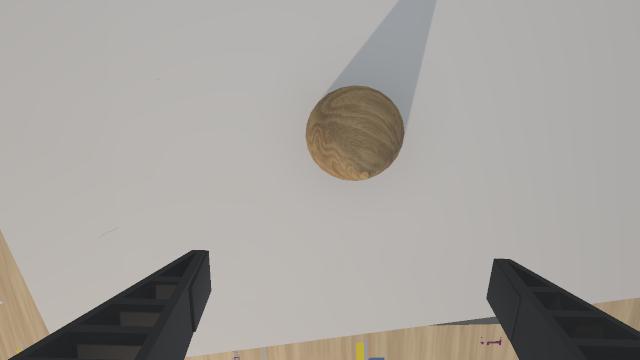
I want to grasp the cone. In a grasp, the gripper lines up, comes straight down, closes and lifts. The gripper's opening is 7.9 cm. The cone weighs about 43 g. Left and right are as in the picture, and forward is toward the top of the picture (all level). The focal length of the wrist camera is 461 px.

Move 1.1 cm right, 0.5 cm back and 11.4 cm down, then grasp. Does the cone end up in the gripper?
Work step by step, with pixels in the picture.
Open fingertips: [282, 157] and [435, 161]
Their height above the table: 4.7 cm
Way in: clear.
The fingers overlap it by 2.3 cm from their tips.
Width at the pads: 2.1 cm
Once gripped, the pads press on it about 20° from head-on.
Weight: about 43 g
Center of mass: [356, 143], 0.0 cm horizontally from the middle of where it's gripped
The pads can hold that.
Answer: Yes.
